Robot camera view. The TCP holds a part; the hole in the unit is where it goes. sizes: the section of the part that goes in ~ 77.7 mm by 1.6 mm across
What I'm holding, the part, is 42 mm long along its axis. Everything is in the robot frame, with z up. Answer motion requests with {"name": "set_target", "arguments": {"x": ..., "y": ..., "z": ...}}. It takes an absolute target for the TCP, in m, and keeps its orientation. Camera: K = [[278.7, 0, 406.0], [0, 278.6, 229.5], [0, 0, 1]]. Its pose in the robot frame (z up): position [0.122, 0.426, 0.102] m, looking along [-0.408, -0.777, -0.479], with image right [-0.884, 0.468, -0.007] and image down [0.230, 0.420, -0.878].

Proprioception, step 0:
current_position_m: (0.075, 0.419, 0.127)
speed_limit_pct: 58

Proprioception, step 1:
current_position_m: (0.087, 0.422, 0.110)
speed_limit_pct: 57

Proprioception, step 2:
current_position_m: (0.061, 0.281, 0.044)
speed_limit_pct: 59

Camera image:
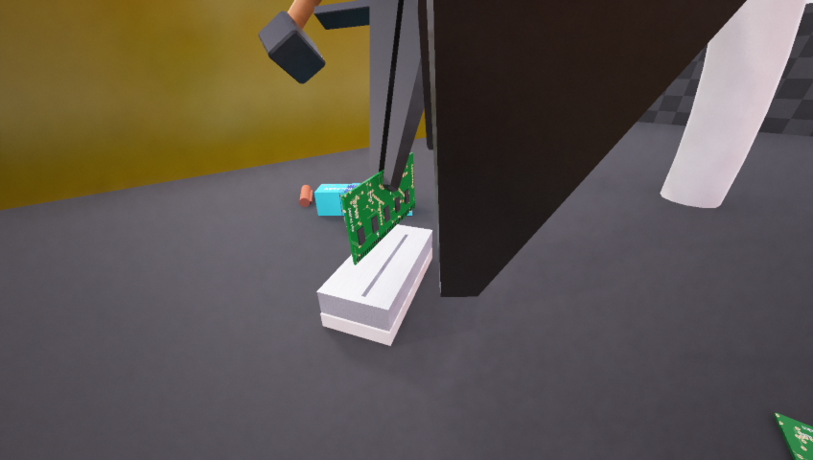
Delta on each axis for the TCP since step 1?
(-0.026, -0.141, -0.066)
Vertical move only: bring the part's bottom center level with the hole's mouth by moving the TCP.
{"name": "set_target", "arguments": {"x": 0.061, "y": 0.281, "z": 0.019}}
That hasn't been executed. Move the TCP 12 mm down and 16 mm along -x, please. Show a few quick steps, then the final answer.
Now at (0.061, 0.281, 0.044)
Move by (-0.016, 0.000, -0.012)
x: 0.061 - 0.016 = 0.045
y: 0.281 + 0.000 = 0.281
z: 0.044 - 0.012 = 0.032
Answer: {"name": "set_target", "arguments": {"x": 0.045, "y": 0.281, "z": 0.032}}
